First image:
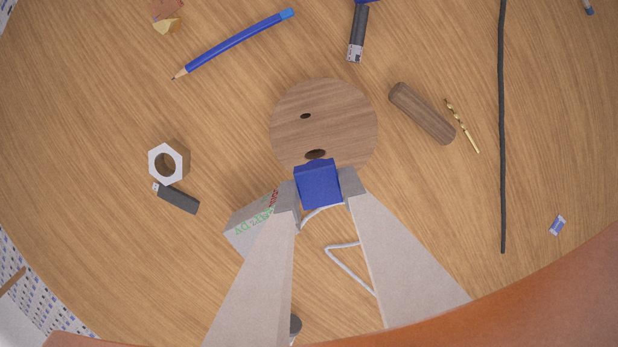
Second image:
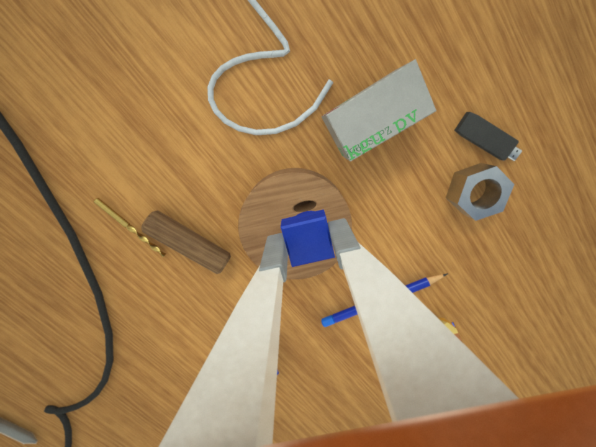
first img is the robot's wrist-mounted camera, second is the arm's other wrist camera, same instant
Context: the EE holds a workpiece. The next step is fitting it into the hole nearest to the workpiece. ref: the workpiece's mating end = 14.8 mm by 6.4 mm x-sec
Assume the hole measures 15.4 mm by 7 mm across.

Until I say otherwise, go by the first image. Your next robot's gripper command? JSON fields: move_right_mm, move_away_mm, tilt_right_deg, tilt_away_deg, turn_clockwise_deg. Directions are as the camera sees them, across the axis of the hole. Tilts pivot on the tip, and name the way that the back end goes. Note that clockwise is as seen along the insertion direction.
{"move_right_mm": 0.0, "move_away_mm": 0.0, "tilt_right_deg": 0, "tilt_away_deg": 0, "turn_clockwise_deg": 0}
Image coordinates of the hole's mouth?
(315, 154)
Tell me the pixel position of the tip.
(316, 163)
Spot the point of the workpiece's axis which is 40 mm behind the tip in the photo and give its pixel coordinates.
(318, 188)
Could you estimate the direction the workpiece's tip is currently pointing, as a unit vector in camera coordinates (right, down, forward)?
[-0.02, -0.34, 0.94]
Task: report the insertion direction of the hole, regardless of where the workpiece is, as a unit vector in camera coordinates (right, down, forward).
[-0.01, -0.34, 0.94]
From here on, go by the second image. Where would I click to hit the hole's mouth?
(304, 206)
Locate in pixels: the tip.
(305, 216)
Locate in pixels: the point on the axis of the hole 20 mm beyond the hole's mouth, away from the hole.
(305, 215)
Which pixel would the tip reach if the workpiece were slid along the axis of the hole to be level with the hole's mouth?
(304, 206)
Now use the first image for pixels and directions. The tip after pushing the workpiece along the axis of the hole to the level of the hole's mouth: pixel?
(315, 154)
